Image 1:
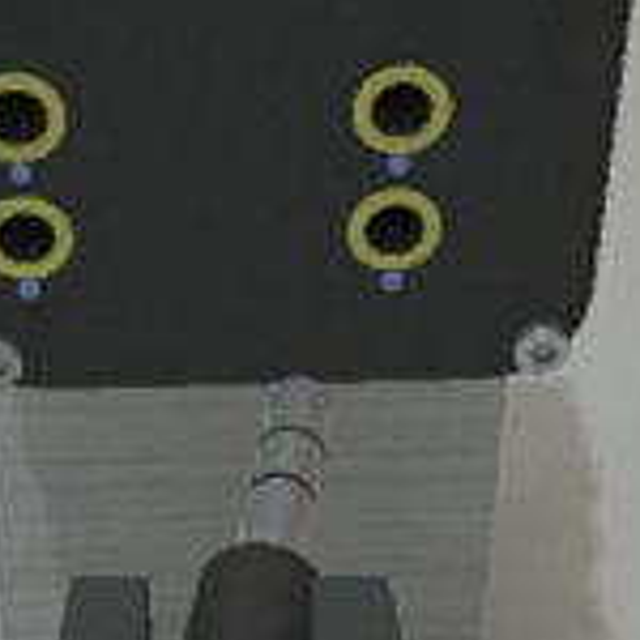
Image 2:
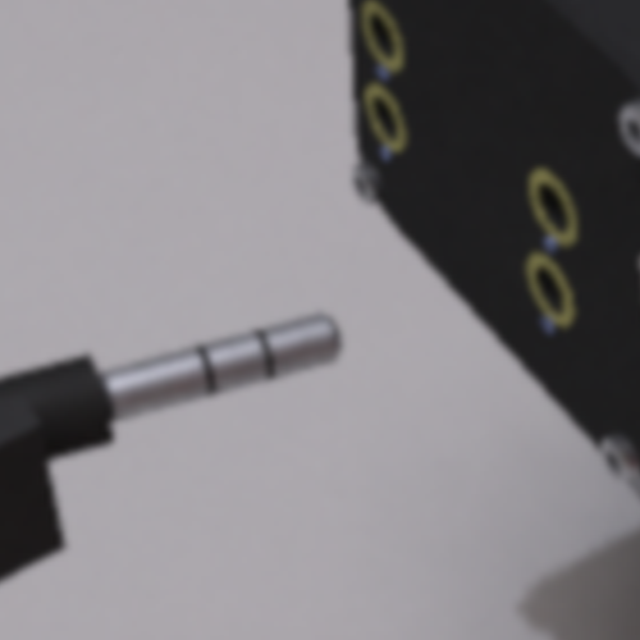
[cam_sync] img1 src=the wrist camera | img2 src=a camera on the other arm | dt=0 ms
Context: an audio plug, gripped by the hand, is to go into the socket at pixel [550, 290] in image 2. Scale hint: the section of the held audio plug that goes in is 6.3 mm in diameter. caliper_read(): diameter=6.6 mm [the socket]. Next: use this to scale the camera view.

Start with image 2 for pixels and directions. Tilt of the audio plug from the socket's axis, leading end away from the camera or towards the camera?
towards
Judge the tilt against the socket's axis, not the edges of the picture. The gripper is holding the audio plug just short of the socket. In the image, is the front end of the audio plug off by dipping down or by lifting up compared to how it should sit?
down
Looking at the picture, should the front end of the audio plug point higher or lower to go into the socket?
higher
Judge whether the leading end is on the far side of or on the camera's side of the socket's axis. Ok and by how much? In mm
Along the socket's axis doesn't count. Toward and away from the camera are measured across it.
far side, 10 mm
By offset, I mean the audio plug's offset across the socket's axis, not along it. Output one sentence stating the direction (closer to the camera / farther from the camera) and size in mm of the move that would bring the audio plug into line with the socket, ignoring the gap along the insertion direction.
Move it 10 mm closer to the camera.
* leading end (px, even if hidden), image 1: (302, 400)
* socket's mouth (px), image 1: (394, 230)
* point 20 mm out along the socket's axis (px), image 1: (416, 337)
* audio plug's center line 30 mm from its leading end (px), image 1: (262, 594)
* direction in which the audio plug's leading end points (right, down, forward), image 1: [0.14, -0.58, 0.80]
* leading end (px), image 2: (335, 335)
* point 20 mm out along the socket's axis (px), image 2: (413, 355)
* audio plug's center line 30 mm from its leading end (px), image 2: (100, 398)
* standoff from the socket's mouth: 24 mm
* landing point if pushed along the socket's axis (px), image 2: (499, 259)
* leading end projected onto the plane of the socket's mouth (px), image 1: (286, 265)
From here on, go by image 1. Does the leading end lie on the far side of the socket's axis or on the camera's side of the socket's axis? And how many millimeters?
far side, 2 mm
